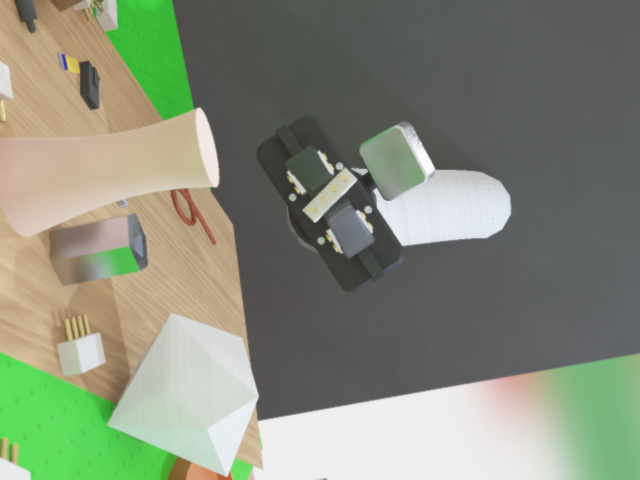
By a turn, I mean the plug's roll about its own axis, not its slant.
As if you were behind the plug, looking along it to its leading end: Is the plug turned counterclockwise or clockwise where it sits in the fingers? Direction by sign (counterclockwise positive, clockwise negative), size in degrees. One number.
-12

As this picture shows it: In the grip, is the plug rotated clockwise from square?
no

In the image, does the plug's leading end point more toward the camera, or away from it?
toward

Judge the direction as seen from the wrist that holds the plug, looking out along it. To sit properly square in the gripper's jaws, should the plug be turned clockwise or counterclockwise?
counterclockwise
